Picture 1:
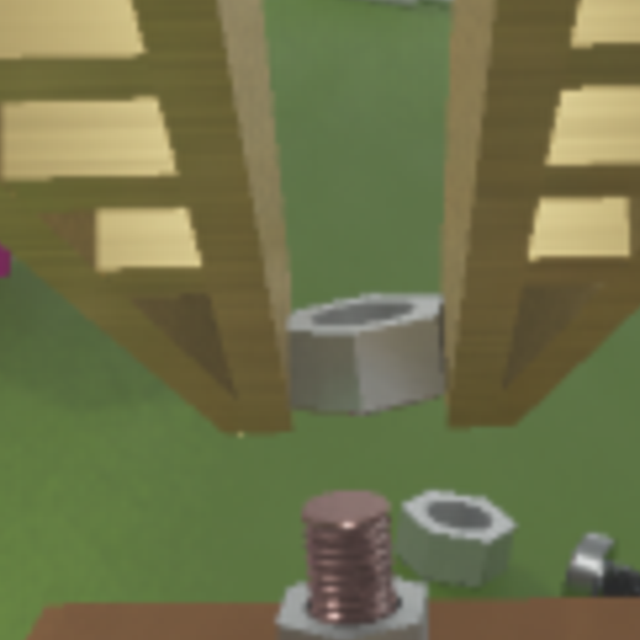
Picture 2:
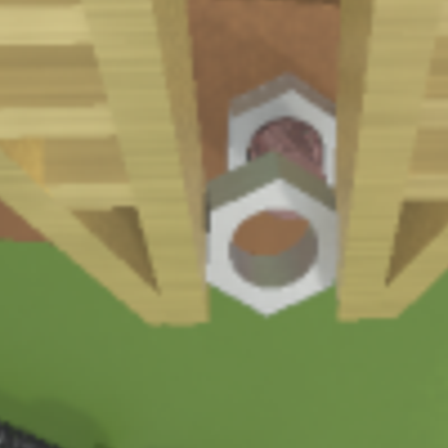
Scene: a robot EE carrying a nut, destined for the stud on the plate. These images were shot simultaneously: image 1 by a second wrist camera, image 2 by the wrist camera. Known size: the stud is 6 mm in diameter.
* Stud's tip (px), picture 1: (345, 505)
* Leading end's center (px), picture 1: (373, 393)
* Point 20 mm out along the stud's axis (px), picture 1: (323, 197)
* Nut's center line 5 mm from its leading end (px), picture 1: (363, 314)
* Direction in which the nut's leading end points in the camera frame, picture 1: [0.12, 0.91, 0.39]
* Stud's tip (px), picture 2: (291, 187)
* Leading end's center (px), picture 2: (266, 216)
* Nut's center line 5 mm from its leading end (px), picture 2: (273, 248)
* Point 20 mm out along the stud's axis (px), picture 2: (307, 294)
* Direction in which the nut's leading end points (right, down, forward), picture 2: [-0.13, -0.63, 0.77]
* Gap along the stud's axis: 7.8 mm
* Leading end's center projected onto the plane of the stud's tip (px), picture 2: (262, 178)
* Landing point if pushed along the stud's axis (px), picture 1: (380, 508)
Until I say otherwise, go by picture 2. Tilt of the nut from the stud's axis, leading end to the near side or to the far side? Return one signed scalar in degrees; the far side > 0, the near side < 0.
-5.3
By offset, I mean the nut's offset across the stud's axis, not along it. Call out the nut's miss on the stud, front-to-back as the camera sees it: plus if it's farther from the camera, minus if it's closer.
-1.0 mm
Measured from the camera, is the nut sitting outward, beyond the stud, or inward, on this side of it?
Inward
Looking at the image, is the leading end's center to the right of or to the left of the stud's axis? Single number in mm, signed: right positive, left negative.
-2.2
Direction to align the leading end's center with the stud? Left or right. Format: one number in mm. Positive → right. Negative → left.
2.2
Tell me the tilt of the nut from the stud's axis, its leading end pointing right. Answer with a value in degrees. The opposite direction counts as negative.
-3.1
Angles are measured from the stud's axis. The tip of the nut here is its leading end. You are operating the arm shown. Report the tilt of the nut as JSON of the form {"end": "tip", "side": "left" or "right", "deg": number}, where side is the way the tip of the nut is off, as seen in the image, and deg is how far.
{"end": "tip", "side": "left", "deg": 3.1}
